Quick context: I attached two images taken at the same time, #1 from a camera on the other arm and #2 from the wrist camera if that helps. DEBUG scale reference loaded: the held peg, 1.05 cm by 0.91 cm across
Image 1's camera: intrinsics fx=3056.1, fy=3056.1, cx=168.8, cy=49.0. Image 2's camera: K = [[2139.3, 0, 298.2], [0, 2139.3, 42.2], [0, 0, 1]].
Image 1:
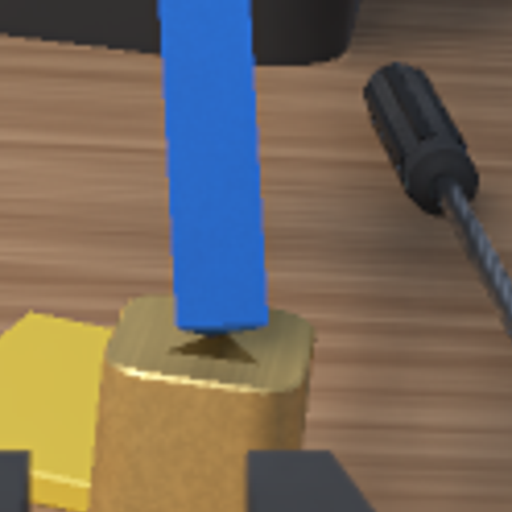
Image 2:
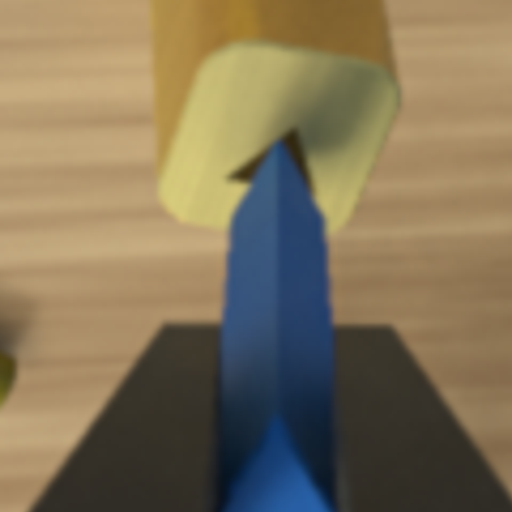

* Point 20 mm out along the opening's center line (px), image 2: (293, 299)
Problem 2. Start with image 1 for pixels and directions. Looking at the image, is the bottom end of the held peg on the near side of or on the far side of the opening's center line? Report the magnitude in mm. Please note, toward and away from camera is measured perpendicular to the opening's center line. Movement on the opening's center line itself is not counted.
1.1 mm to the near side
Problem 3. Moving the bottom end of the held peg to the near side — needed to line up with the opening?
No
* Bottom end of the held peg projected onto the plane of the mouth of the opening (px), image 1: (215, 352)
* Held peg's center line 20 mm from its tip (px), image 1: (208, 156)
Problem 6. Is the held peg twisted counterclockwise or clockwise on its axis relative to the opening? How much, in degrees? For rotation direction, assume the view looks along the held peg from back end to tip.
16 deg counterclockwise
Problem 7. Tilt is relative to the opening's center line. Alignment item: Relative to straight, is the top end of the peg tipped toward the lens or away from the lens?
The top end is tipped 25° away from the lens.
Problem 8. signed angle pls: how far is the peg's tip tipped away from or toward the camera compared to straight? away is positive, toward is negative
-25°
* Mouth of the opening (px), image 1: (216, 348)
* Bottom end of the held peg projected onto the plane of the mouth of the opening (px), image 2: (276, 174)
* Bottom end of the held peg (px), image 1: (218, 332)
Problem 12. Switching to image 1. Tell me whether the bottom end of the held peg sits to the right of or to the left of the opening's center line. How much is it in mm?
0.0 mm
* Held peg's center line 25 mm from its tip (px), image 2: (277, 262)
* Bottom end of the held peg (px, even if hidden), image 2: (277, 189)
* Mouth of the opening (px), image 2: (278, 167)
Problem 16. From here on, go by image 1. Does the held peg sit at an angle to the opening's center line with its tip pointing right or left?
Right
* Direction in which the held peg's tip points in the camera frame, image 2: [-0.01, -0.22, 0.98]
